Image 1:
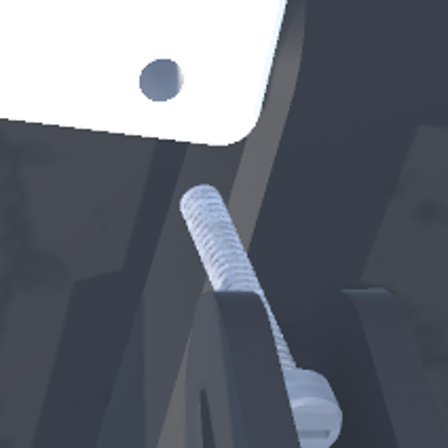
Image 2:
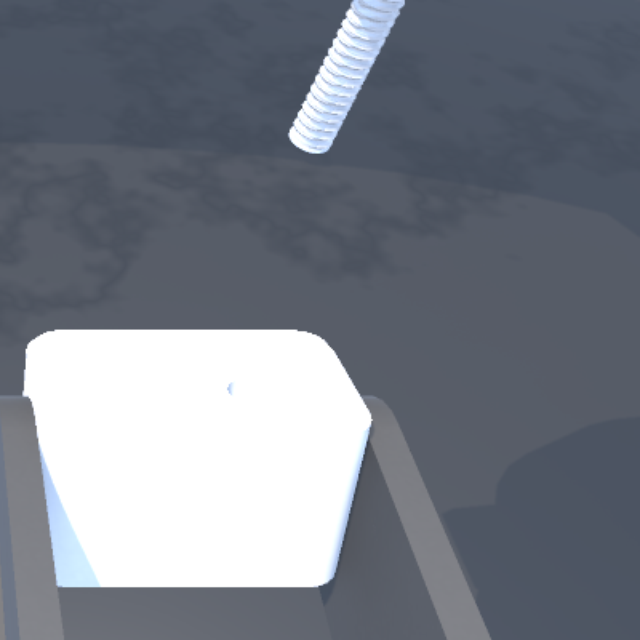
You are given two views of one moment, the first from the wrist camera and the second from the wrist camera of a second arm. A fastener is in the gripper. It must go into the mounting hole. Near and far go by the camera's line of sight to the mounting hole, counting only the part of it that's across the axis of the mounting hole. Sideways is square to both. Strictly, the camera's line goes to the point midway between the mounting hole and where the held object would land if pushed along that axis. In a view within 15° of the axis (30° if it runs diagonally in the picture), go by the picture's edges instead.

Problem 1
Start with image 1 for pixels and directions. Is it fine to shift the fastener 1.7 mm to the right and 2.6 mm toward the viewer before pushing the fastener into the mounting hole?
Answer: Not yet. Tilt the fastener's rear end 18° toward the viewer, pivoting on its tip. Then make that move, and push it straight in.

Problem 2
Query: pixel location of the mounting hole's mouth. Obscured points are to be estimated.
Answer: (161, 80)

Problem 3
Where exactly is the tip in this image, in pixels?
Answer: (199, 200)

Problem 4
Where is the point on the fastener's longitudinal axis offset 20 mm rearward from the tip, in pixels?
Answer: (259, 340)

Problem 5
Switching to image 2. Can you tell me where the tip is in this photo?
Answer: (308, 141)

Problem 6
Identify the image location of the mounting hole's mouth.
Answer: (251, 391)

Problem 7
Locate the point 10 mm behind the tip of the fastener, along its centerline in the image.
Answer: (356, 46)

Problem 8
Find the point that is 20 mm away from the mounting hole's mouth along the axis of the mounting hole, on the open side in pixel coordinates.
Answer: (283, 213)

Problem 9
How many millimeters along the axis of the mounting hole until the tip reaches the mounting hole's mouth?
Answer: 28.4 mm

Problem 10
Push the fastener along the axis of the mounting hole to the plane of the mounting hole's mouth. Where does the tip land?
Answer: (259, 406)

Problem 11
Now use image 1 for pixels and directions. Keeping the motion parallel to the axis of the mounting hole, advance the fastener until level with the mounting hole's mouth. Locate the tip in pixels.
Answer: (156, 107)

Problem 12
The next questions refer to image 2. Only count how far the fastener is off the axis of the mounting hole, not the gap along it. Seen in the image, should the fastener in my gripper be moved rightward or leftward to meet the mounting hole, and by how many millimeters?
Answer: Leftward, 1.1 mm

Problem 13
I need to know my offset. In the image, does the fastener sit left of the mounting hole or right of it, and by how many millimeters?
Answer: Right of it, 1.1 mm

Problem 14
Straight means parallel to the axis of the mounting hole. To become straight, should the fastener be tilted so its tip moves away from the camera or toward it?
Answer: It should be tilted so its tip moves toward the camera.

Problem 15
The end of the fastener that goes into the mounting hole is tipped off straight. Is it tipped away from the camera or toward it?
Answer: away
